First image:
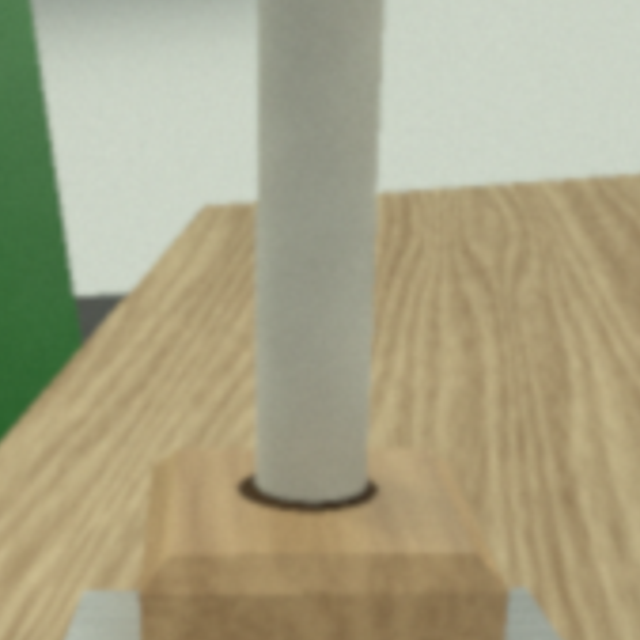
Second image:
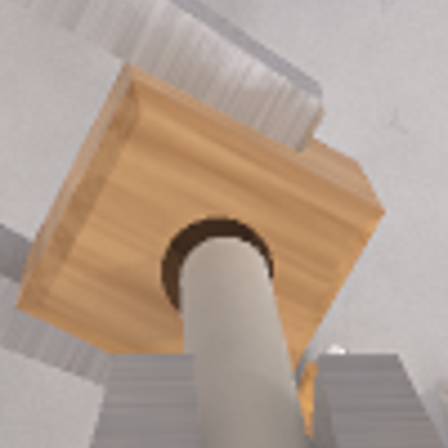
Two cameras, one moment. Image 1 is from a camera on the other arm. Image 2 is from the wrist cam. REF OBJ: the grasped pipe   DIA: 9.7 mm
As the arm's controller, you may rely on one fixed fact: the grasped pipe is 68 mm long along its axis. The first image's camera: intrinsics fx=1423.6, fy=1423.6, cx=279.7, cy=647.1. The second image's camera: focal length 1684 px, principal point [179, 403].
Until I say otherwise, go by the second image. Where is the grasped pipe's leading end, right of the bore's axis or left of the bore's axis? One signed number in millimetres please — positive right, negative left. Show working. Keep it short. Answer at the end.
Leading end at [224, 280], bore at [217, 272]
Gap along the axis ≈ 0.2 mm
Pushed straight in, it lands at [224, 279]
Its miss has a component of 6.2 px right
Scale that way ≈ 9.14 px/mm
Offset = 6.2 / 9.14 = 0.7 mm
=> 0.7
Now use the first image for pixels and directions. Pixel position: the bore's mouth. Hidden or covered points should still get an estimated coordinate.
[307, 488]
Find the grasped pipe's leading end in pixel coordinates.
[311, 482]
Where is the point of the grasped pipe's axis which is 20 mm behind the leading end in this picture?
[315, 249]
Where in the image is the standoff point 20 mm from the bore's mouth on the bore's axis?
[312, 254]
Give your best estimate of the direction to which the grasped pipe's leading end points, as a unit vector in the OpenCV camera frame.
[-0.01, 0.90, 0.43]
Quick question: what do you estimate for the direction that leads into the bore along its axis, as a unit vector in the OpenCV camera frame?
[-0.01, 0.90, 0.43]
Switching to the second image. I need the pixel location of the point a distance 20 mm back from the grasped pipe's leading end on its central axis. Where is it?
[233, 337]
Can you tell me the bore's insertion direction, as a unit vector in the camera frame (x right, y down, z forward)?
[-0.02, -0.35, 0.94]
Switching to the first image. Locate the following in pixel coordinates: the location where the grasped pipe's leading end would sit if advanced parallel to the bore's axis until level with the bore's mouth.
[311, 483]
